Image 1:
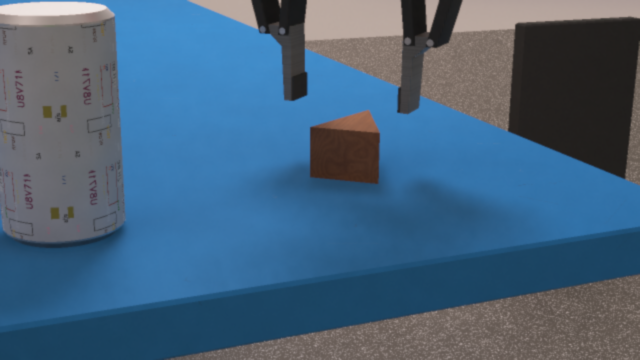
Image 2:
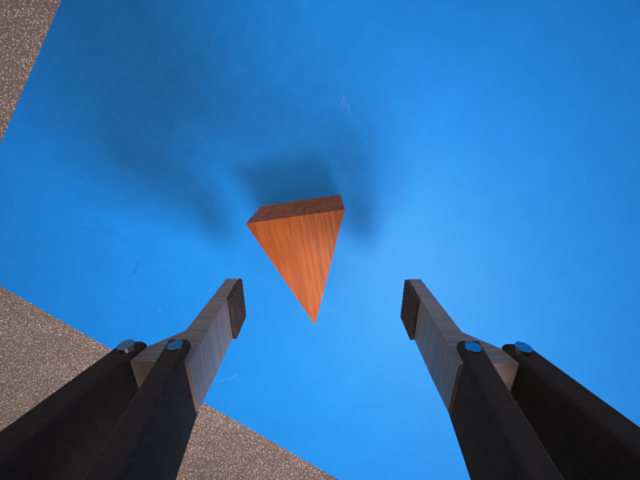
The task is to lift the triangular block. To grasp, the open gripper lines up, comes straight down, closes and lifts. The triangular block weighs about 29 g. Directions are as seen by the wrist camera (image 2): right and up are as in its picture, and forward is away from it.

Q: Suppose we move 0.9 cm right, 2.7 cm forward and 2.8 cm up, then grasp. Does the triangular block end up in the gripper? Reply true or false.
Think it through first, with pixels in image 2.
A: Open fingertips: (272, 239) and (403, 239)
Their height above the table: 0.7 cm
Way in: a finger hits the triangular block at (260, 245).
Answer: false
